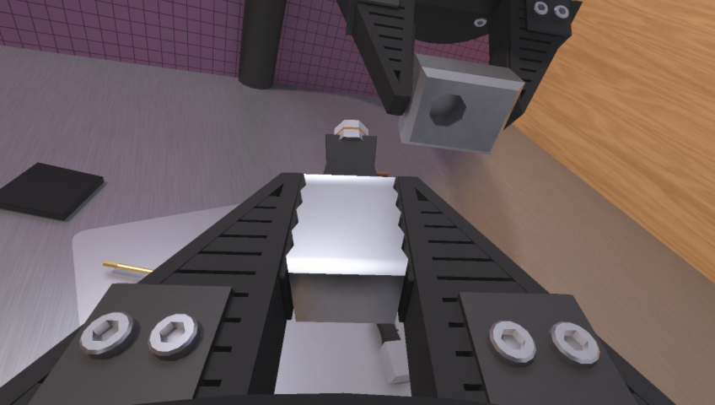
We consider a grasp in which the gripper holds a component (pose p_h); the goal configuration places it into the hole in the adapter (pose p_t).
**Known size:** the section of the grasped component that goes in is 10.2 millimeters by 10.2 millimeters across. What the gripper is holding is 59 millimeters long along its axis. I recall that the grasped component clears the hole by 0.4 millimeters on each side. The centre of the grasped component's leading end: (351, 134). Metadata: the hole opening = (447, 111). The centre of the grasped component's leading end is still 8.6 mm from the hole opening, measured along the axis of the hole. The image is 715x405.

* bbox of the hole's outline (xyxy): [429, 93, 465, 127]
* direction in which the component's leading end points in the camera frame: [0.00, -0.64, 0.77]
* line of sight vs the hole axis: 28°
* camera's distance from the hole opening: 11.3 cm
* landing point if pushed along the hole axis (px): (351, 122)
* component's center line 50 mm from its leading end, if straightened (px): (347, 259)
